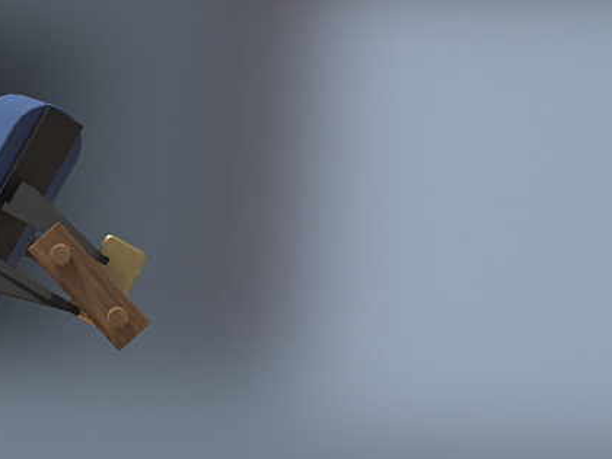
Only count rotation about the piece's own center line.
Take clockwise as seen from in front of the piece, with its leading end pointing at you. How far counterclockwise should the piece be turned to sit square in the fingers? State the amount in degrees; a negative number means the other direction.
18
